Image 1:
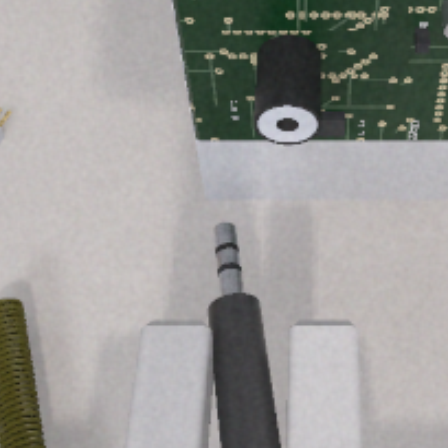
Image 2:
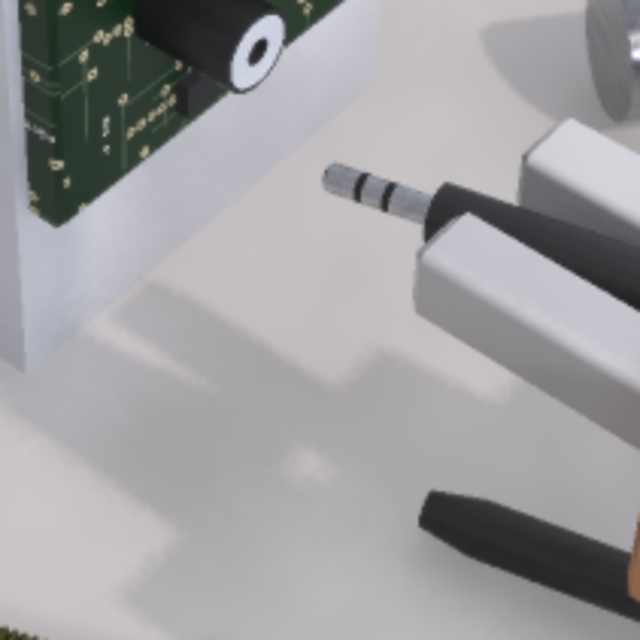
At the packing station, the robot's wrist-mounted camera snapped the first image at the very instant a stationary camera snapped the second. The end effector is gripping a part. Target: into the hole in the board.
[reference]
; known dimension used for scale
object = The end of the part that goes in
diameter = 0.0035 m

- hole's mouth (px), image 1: (287, 124)
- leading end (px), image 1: (224, 226)
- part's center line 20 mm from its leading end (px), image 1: (238, 346)
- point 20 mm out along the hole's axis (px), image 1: (284, 231)
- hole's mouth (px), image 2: (257, 51)
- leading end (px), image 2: (327, 175)
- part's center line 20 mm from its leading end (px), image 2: (487, 230)
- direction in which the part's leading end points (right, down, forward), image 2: [-0.87, -0.27, 0.42]
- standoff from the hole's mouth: 18.1 mm
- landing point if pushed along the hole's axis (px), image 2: (206, 104)
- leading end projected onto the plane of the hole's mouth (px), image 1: (231, 131)

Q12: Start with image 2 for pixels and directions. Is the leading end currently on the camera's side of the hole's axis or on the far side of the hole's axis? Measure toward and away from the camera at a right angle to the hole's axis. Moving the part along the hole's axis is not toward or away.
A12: camera's side

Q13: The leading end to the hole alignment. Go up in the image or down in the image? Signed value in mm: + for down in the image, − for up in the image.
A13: -8.3

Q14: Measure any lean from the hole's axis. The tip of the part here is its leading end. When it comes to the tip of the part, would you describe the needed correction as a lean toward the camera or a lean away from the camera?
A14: Away

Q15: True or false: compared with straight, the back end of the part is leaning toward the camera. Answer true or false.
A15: false

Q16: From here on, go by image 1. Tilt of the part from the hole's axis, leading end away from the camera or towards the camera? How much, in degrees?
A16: 6° away

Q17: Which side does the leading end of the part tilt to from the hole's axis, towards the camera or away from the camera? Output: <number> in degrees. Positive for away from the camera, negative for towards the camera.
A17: 6
